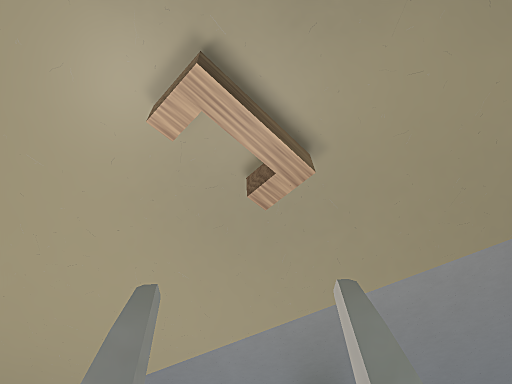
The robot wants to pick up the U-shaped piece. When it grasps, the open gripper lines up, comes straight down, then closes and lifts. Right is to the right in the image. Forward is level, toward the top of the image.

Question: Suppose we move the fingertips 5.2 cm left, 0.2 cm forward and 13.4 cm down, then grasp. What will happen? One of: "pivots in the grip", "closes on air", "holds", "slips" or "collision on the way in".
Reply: collision on the way in

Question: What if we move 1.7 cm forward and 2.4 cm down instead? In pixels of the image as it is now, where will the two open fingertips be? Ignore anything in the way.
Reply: (162, 206) and (326, 204)

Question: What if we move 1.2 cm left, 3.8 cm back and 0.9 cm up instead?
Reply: (143, 365) and (297, 359)

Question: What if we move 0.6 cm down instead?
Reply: (162, 275) and (331, 271)

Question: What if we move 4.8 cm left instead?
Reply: (17, 295) and (200, 290)

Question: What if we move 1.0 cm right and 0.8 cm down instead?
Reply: (190, 269) and (355, 265)

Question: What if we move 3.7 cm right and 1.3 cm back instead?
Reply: (264, 307) and (423, 302)

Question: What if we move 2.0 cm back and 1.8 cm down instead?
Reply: (175, 280) and (318, 277)
